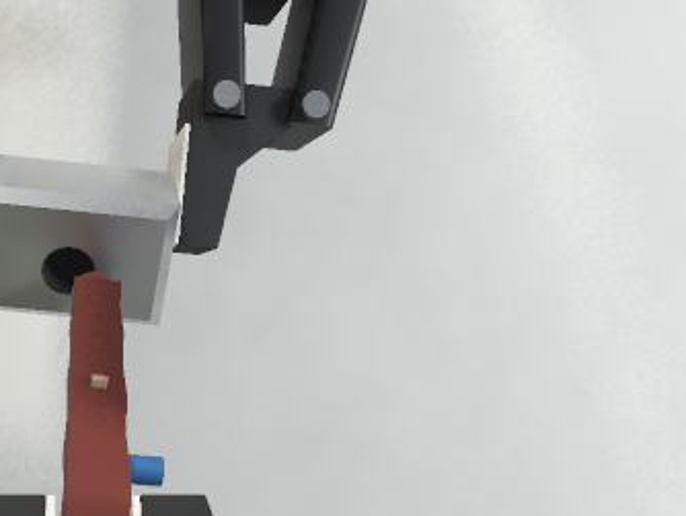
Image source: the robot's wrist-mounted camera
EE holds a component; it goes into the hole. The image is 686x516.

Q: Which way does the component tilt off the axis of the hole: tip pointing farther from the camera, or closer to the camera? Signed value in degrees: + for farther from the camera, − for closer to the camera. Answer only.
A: 0
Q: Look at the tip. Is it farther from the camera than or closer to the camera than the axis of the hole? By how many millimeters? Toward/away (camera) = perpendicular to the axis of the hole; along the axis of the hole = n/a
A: 1.5 mm farther
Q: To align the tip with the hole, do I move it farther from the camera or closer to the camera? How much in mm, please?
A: 1.5 mm closer
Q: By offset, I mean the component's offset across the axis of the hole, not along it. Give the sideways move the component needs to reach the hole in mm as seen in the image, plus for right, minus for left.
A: -4.5 mm
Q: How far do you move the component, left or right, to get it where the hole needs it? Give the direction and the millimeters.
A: 4.5 mm left
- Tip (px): (94, 290)
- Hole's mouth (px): (68, 271)
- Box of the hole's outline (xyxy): [43, 248, 93, 293]
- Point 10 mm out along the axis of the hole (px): (66, 301)
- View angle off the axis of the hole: 28°
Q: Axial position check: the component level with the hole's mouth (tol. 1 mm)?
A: No
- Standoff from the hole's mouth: 3.7 mm
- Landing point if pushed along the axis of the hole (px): (94, 279)
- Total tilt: 1°
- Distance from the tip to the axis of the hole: 4.8 mm
